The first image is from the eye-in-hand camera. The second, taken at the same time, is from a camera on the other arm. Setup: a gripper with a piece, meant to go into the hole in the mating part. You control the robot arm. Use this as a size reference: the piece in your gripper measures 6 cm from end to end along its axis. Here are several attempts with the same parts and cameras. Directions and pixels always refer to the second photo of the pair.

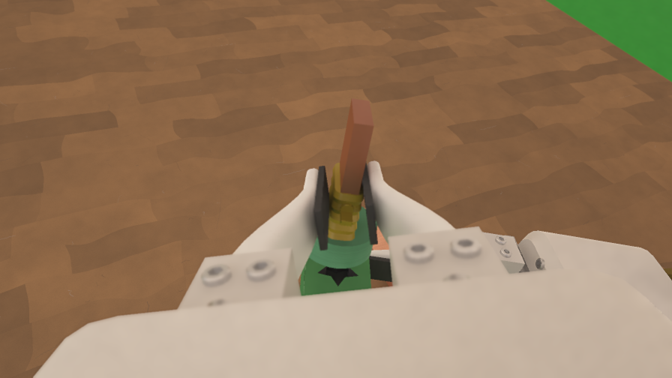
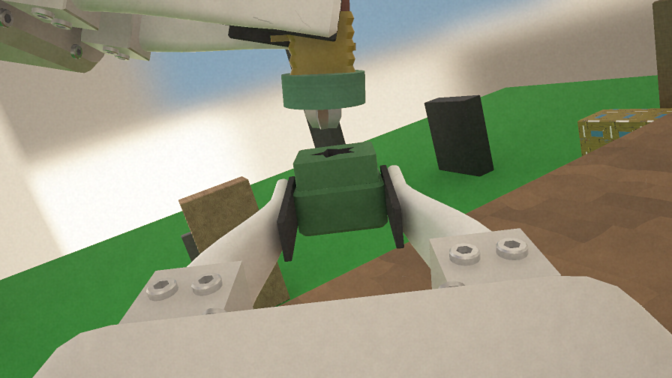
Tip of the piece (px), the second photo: [325, 127]
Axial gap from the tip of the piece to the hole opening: 8.3 mm

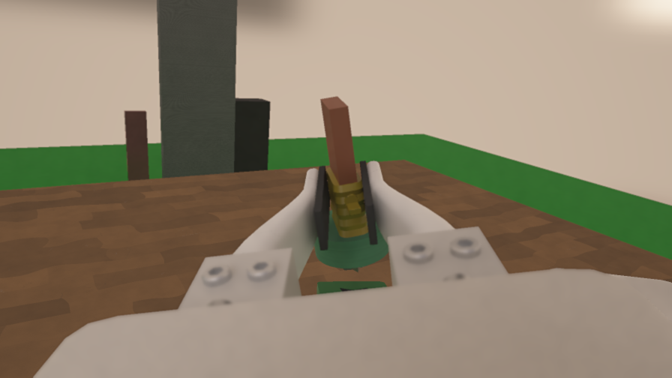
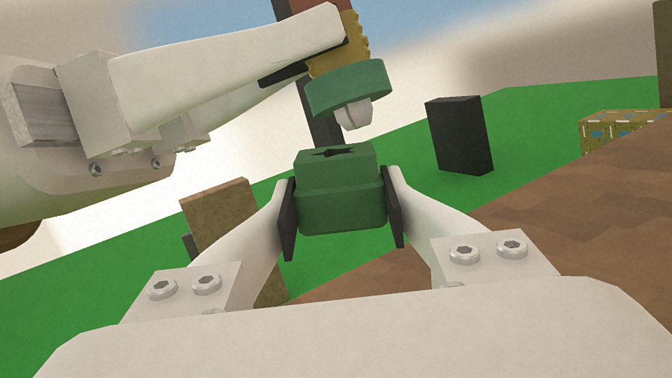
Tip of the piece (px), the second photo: [360, 127]
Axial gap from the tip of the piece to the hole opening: 7.3 mm

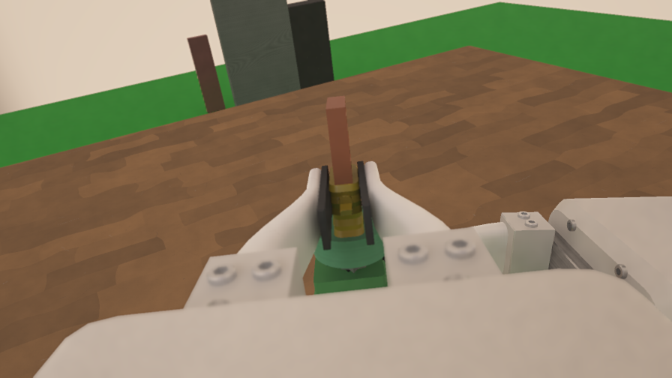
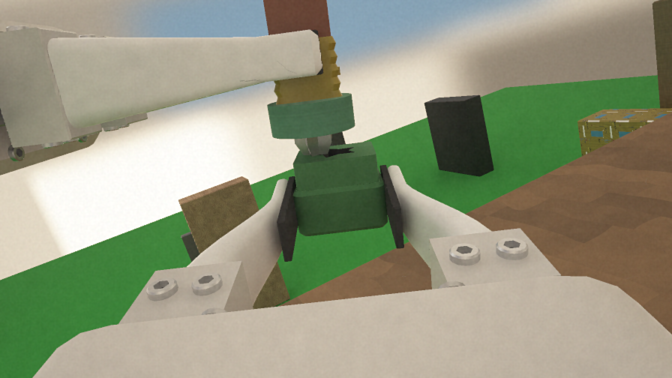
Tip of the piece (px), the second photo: [317, 153]
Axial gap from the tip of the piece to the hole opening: 0.6 mm

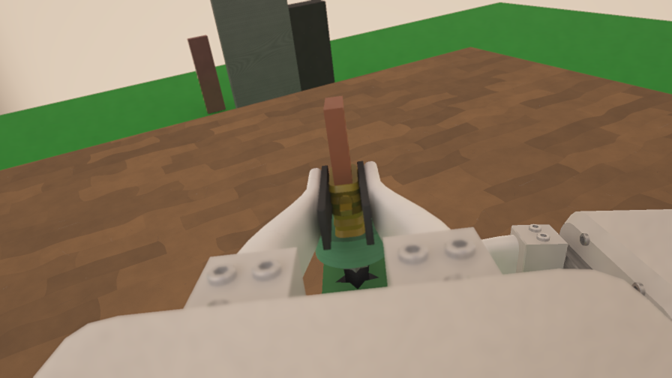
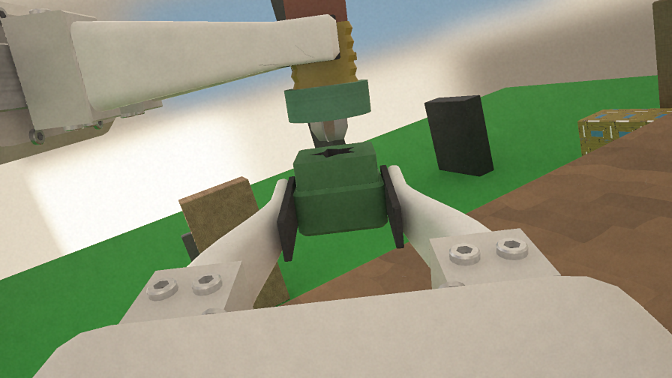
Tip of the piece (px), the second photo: [333, 139]
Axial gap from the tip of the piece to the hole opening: 4.3 mm

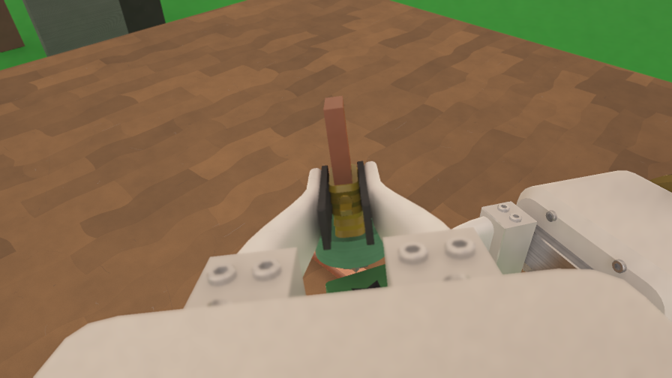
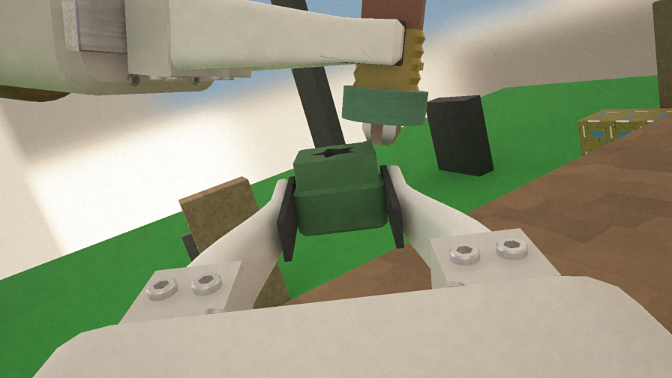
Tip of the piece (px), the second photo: [380, 143]
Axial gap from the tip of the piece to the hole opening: 1.0 mm

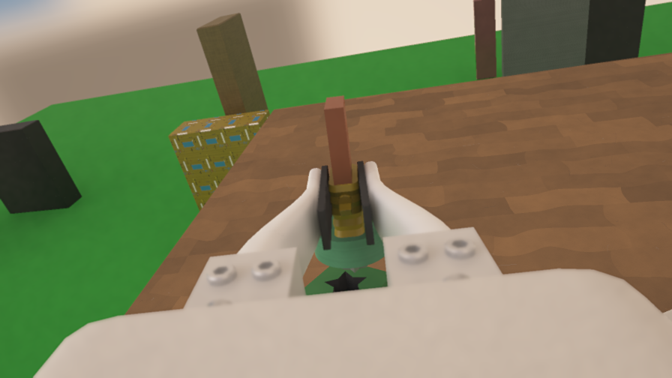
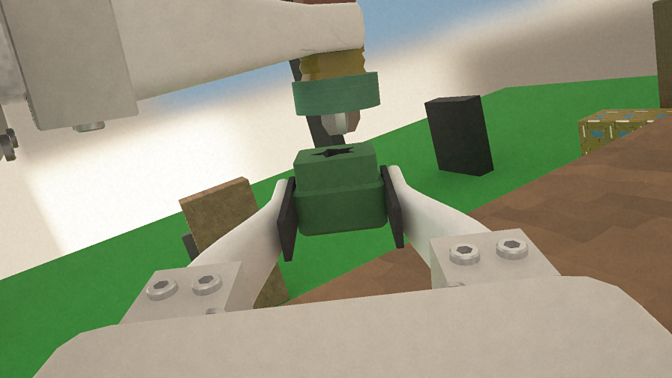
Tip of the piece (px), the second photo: [341, 132]
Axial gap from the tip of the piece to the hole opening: 6.5 mm
